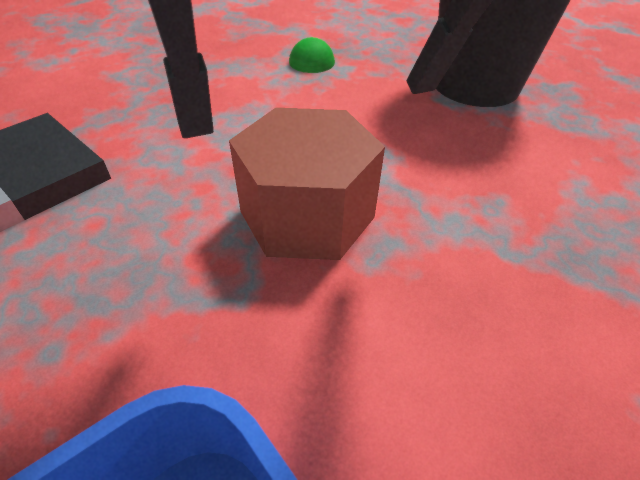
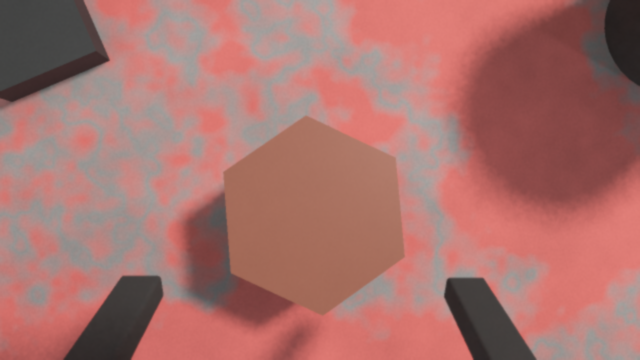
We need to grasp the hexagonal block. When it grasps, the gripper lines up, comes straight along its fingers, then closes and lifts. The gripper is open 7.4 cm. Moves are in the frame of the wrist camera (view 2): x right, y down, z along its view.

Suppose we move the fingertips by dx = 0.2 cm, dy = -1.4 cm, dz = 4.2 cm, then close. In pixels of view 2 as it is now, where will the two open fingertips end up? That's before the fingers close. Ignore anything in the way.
(213, 217) and (415, 219)

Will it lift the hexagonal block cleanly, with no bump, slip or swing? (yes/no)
yes
